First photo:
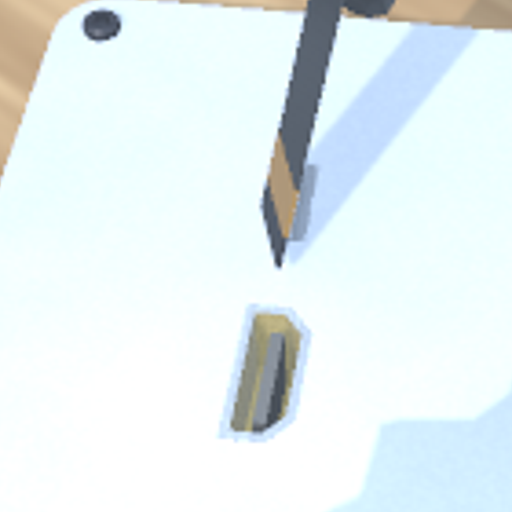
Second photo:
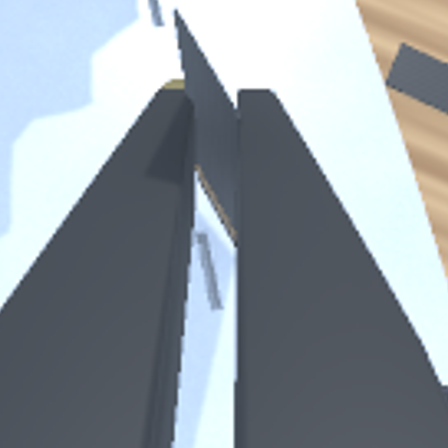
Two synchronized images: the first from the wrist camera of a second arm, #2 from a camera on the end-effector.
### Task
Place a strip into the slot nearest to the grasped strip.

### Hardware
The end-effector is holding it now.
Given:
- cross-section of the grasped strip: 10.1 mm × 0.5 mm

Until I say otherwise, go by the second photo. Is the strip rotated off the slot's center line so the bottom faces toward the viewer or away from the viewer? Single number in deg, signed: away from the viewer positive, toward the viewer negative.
16
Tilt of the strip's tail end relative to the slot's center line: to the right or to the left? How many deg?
Left, 4°
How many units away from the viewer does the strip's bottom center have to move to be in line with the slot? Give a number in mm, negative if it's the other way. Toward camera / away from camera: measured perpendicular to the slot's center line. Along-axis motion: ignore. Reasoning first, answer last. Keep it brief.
The second photo: bottom at [218, 213], slot at [209, 269]
The first photo: bottom at [270, 237], slot at [303, 200]
Let g be the gap along the axis, d the offset away from the second photo's camera, and s the offset to the right in the second photo
s ≈ -1.1 mm
In the second photo it looks 7.6 mm out along the axis: 0.39 g + 0.92 d + 0.01 s = 7.6
In the first photo it looks -3.6 mm out along the axis: 0.67 g - 0.59 d + 0.45 s = -3.6
Solving: g = 1.9 mm, d = 7.5 mm
Answer: -7.5
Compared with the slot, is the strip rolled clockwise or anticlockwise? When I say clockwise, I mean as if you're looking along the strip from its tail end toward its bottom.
Anticlockwise
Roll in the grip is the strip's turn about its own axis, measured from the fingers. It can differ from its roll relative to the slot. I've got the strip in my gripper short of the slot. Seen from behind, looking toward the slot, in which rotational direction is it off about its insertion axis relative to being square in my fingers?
Counter-clockwise
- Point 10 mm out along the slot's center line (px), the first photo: [301, 135]
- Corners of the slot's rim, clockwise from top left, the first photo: [305, 162], [317, 163], [302, 239], [289, 238]
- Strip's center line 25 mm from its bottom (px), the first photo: [316, 37]
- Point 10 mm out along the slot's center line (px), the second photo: [219, 239]
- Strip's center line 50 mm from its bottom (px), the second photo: [208, 88]
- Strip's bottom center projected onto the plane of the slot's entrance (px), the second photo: [216, 219]
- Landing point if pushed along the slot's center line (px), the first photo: [271, 248]
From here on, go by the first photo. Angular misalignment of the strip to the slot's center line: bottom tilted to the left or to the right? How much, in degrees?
Left, 13°
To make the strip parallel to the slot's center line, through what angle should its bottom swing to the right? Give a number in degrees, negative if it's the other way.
13
